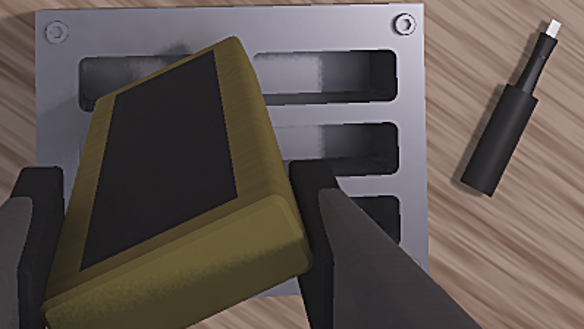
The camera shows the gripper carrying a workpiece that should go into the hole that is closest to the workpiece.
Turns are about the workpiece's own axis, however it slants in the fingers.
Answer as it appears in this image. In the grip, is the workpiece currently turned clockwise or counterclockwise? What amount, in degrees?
25.1° counterclockwise

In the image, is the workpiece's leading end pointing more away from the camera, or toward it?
away
